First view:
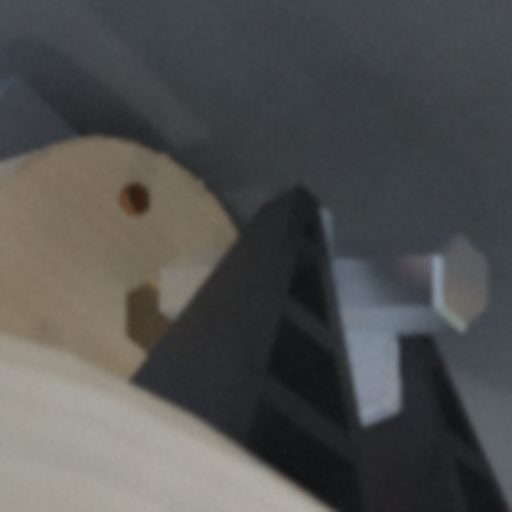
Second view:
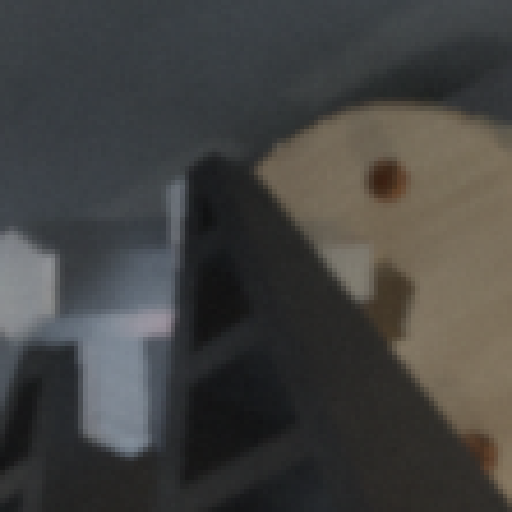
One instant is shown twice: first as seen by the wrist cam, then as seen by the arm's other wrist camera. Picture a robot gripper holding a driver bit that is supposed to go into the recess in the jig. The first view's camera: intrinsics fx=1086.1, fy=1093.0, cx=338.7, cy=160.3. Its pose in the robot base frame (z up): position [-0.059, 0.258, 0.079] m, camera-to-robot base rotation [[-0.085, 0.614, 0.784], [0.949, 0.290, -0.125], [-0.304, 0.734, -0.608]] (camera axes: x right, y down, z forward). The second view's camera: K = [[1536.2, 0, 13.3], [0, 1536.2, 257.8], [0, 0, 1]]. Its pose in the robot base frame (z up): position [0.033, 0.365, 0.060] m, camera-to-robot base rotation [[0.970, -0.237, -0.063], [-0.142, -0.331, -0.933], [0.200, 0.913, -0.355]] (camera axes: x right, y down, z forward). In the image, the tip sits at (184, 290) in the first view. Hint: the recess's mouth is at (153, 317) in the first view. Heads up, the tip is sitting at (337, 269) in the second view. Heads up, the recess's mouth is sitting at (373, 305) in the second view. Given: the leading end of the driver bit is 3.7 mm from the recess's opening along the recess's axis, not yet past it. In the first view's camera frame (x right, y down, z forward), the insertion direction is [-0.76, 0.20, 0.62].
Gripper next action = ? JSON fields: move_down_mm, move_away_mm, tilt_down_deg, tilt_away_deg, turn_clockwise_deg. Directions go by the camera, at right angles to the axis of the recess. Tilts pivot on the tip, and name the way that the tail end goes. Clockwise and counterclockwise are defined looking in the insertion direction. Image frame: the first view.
{"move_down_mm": 2.6, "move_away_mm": -2.2, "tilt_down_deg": -5, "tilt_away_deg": 4, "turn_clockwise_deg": 5}
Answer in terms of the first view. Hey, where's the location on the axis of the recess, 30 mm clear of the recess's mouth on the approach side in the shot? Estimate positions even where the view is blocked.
(345, 286)
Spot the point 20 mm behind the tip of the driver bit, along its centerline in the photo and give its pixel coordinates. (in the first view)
(302, 286)
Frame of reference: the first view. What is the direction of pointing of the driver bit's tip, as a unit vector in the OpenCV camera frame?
[-0.72, 0.10, 0.68]
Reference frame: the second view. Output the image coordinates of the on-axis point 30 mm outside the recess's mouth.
(146, 279)
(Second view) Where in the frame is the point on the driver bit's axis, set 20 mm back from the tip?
(198, 275)
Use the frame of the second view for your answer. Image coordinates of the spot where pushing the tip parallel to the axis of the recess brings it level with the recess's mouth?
(361, 272)
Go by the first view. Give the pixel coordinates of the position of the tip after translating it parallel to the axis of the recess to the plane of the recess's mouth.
(163, 294)
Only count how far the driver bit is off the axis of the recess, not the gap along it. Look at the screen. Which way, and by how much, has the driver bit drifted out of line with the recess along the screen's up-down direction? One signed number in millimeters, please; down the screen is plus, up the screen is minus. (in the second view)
-2.9 mm
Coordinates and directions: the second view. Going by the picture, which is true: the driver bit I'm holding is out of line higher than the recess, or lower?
higher
